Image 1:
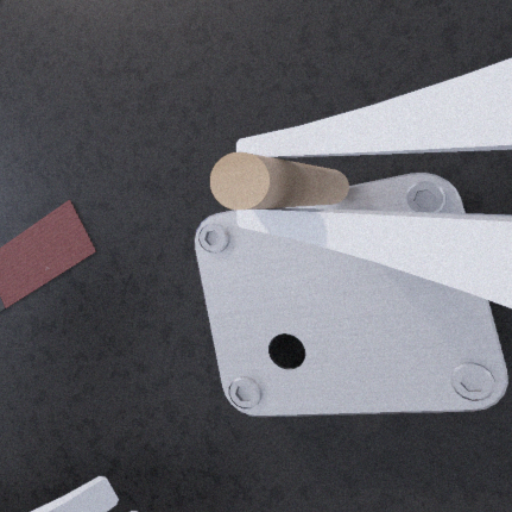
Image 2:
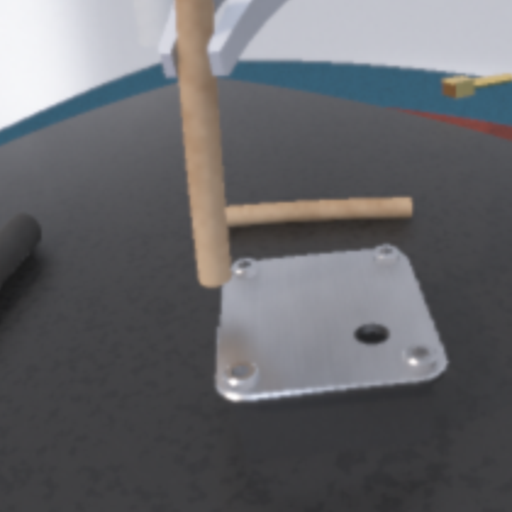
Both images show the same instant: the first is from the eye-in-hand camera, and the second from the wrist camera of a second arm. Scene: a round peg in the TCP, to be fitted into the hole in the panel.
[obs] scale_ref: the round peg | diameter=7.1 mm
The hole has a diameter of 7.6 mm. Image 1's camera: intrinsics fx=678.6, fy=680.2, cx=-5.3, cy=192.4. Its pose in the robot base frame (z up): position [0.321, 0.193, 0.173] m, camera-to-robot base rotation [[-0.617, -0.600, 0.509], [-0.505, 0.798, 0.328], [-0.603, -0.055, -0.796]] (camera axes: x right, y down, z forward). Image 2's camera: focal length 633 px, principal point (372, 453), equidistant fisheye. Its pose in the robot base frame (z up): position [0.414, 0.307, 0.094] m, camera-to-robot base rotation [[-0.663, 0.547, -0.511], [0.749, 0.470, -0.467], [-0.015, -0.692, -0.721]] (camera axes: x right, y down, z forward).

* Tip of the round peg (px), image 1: (329, 186)
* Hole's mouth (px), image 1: (286, 351)
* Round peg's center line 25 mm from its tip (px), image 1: (303, 185)
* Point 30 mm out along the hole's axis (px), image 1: (242, 373)
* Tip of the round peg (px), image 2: (215, 278)
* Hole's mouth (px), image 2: (372, 334)
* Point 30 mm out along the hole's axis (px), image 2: (369, 197)
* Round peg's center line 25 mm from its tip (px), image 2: (204, 170)
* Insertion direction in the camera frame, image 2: [0.01, 0.69, 0.72]
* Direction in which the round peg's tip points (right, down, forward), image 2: [-0.04, 0.72, 0.70]
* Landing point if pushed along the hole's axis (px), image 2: (220, 306)
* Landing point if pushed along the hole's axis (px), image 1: (336, 189)
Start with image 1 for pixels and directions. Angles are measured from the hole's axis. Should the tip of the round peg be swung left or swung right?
It should be swung right.
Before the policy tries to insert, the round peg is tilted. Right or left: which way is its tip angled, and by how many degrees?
Left, 2.0 degrees
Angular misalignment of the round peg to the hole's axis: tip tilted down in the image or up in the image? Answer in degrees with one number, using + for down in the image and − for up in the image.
-3.0
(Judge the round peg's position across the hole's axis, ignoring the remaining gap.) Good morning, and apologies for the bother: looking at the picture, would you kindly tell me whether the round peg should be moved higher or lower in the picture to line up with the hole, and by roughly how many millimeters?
Lower, by 34 mm
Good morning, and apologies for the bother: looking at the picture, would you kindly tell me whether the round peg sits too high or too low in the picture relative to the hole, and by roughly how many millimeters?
Too high, by 34 mm
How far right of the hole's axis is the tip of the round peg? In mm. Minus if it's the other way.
11
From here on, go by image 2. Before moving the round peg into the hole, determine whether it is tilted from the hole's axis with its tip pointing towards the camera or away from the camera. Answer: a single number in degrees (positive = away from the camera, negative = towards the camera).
-1.4
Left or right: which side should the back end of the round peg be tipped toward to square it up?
Left
